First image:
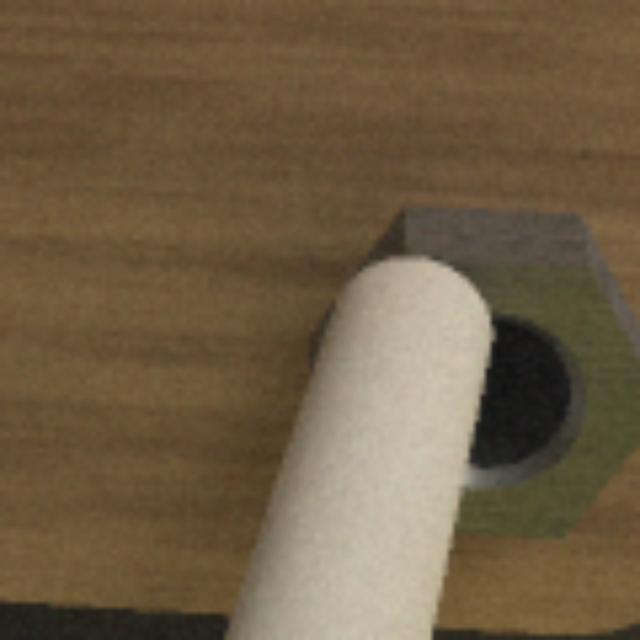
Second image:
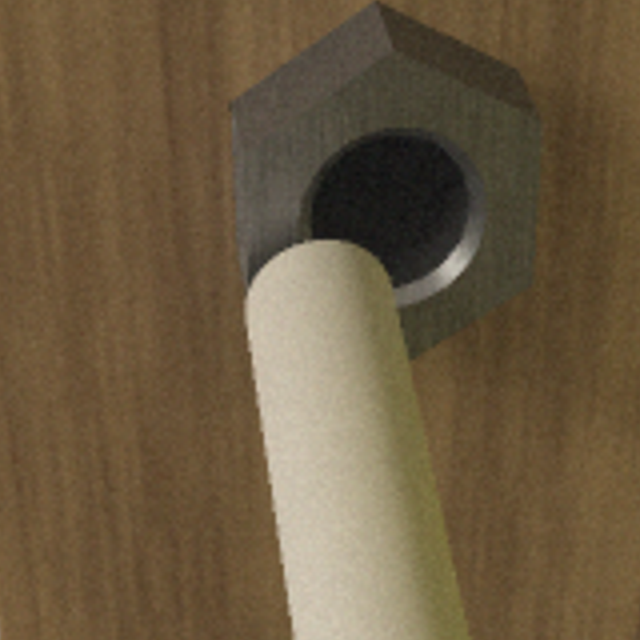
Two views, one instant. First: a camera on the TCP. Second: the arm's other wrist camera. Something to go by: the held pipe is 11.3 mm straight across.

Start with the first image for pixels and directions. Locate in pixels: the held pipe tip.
(411, 331)
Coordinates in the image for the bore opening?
(486, 401)
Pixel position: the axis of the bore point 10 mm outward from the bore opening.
(492, 470)
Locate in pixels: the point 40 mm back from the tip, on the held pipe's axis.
(333, 622)
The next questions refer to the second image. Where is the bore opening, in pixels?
(392, 220)
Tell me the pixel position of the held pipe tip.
(318, 305)
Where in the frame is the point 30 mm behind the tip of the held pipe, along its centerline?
(368, 570)
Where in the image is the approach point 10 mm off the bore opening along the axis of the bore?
(413, 284)
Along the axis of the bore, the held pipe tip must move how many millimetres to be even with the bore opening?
0.9 mm
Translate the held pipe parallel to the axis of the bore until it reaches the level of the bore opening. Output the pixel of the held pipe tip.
(317, 299)
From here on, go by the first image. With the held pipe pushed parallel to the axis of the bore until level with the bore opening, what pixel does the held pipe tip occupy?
(411, 325)
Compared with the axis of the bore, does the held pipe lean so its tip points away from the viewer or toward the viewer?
Away
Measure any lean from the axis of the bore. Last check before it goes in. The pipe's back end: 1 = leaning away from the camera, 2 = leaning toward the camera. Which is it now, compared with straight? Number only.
2
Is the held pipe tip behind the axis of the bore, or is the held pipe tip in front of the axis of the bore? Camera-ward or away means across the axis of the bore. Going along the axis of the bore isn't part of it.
In front
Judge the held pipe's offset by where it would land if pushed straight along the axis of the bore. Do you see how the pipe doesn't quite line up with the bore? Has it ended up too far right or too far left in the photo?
It's ended up too far left.
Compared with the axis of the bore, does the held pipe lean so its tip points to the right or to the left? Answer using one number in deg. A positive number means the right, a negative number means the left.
7
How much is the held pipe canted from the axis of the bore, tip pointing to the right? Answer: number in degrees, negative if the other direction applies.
7
